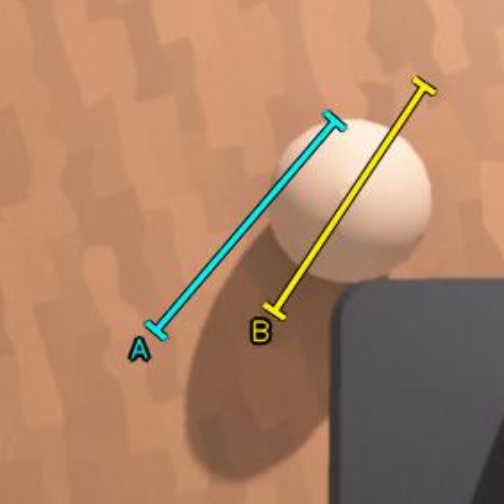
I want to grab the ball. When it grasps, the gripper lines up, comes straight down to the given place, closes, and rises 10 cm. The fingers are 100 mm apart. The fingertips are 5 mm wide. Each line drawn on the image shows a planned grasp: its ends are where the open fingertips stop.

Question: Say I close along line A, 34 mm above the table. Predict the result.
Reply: A finger hits the ball on the way in.
